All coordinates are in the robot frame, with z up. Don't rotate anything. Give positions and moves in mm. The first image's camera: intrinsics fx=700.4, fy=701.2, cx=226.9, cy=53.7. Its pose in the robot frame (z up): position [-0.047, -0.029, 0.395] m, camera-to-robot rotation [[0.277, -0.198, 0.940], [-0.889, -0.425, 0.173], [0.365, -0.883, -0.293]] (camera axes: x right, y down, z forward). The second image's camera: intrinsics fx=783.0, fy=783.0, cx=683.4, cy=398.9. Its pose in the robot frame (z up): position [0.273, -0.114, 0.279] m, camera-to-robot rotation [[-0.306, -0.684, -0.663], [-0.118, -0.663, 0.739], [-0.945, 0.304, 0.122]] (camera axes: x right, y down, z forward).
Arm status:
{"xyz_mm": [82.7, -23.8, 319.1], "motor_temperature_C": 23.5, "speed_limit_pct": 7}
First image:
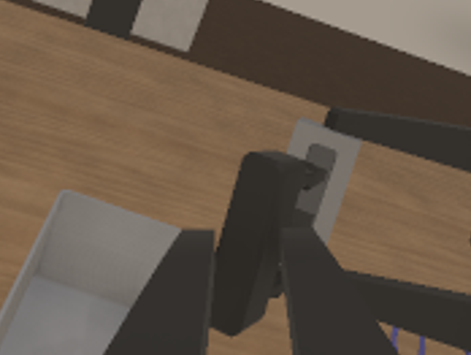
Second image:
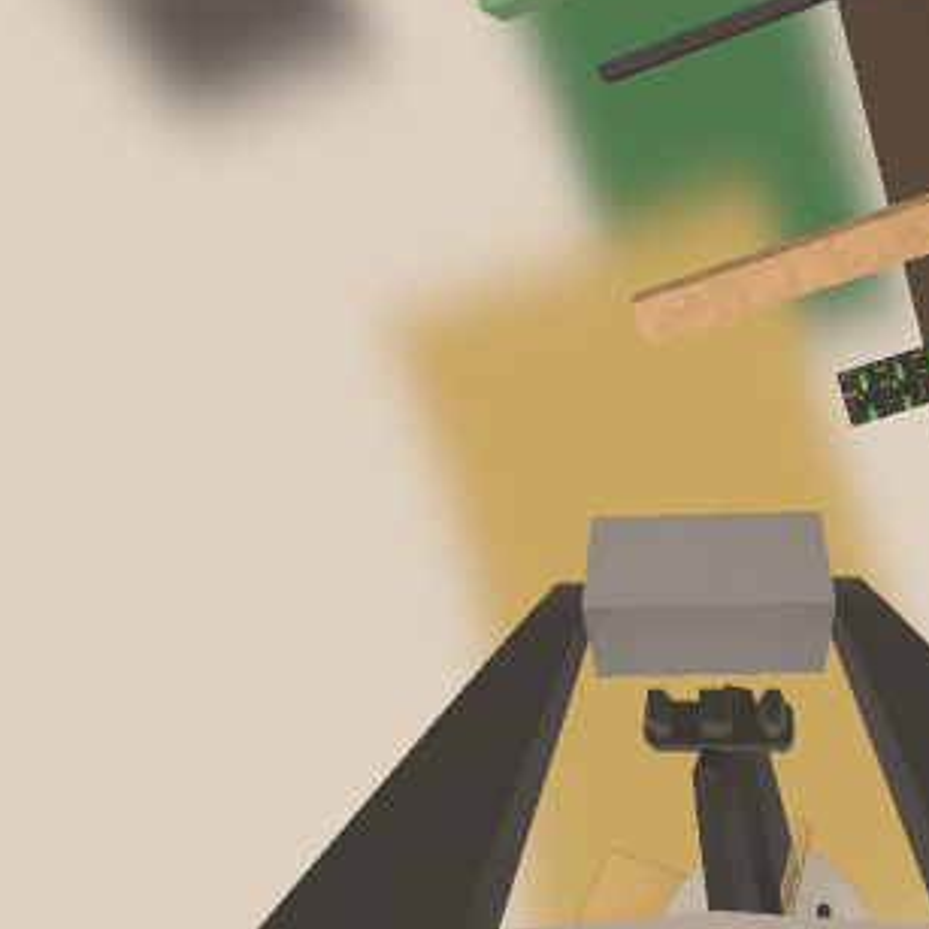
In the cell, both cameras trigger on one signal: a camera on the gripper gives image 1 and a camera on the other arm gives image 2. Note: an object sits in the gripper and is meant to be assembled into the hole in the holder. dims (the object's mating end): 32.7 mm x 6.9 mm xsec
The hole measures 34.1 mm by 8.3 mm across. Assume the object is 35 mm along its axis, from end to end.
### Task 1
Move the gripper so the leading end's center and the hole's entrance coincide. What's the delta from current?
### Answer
[29.4, -0.1, -8.3]
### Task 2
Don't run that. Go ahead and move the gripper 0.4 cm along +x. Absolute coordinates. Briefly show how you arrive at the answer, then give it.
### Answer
Now at [82.7, -23.8, 319.1]
Move by [4.0, 0.0, 0.0]
x: 82.7 + 4.0 = 86.7
y: -23.8 + 0.0 = -23.8
z: 319.1 + 0.0 = 319.1
Answer: [86.7, -23.8, 319.1]
